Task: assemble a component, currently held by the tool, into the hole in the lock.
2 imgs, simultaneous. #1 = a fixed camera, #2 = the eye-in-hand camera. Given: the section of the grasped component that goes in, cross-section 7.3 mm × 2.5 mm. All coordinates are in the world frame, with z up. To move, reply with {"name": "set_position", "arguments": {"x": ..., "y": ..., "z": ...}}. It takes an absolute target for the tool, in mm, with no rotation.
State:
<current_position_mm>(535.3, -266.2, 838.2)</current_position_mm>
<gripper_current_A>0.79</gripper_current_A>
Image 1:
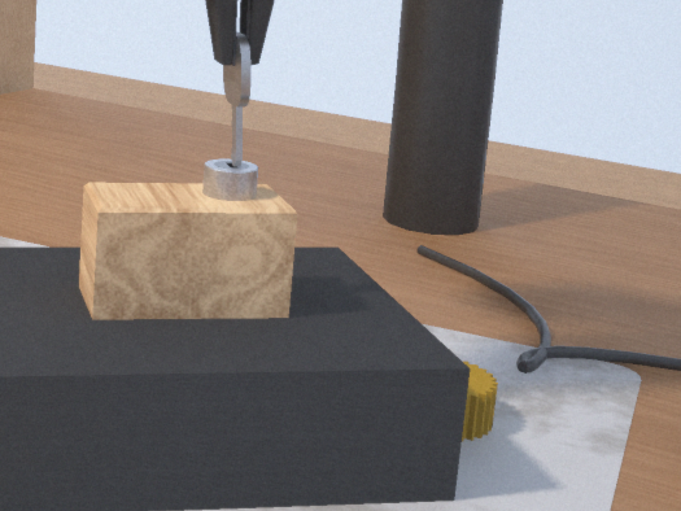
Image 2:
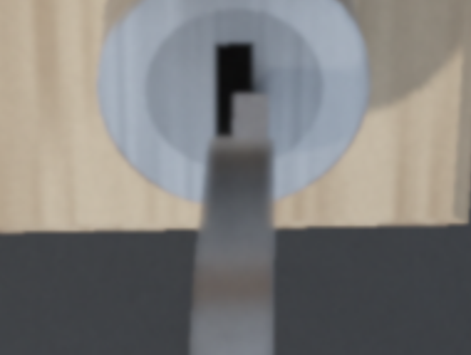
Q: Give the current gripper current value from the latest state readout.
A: 0.79 A
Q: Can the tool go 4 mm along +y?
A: {"name": "set_position", "arguments": {"x": 535.3, "y": -262.2, "z": 838.2}}
